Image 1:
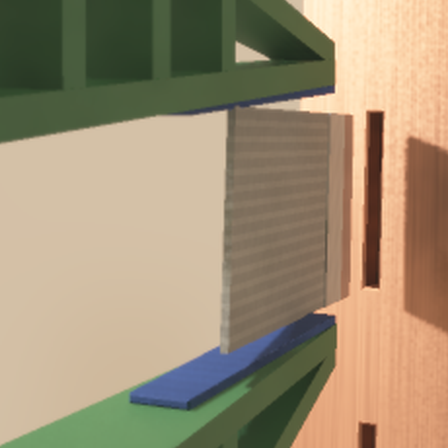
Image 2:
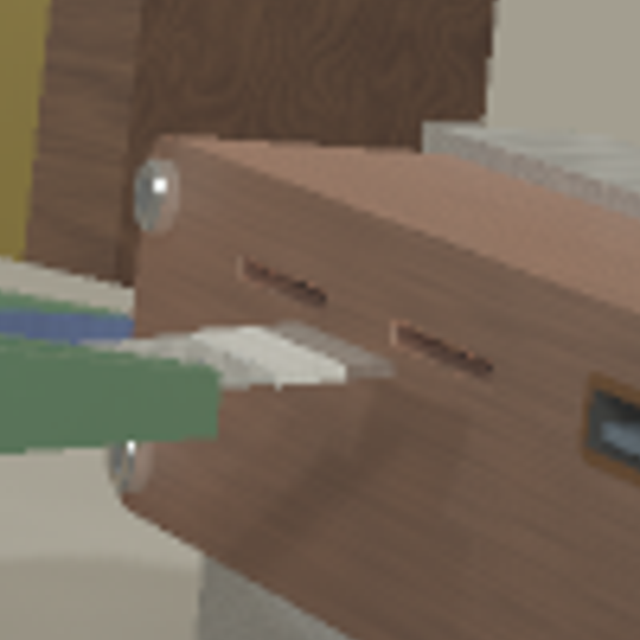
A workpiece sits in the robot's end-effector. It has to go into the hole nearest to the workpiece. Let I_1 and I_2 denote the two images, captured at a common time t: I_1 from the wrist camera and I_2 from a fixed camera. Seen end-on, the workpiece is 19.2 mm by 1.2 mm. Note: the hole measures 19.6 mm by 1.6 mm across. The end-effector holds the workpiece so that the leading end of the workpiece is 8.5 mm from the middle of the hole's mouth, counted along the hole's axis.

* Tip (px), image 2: (345, 348)
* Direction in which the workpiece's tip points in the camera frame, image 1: [0.26, 0.09, 0.96]
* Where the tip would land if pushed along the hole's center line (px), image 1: (373, 200)
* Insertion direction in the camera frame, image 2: [0.93, 0.07, 0.35]
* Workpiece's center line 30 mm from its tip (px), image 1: (262, 221)
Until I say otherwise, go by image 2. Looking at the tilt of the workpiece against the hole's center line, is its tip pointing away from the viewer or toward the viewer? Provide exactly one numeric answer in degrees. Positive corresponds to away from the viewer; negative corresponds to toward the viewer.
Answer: -1
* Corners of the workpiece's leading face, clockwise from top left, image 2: (299, 323), (392, 361), (392, 376), (299, 336)
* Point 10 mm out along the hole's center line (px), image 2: (328, 347)
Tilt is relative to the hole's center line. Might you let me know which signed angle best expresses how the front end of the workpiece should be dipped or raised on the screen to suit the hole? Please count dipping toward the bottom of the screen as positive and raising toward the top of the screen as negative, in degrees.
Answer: +7°
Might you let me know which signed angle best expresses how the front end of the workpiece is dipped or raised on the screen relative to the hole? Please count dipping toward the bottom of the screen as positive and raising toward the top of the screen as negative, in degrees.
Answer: -7°
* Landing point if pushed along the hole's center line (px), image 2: (439, 353)
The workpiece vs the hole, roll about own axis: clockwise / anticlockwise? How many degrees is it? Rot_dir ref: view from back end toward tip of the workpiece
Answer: 0°
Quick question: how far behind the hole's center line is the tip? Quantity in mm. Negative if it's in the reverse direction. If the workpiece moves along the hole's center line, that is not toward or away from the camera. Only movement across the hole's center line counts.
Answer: 0.1
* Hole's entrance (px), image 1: (373, 200)
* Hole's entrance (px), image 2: (440, 353)
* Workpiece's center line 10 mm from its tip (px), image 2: (231, 358)
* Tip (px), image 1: (346, 204)
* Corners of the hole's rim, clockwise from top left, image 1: (368, 112), (381, 113), (377, 288), (364, 287)
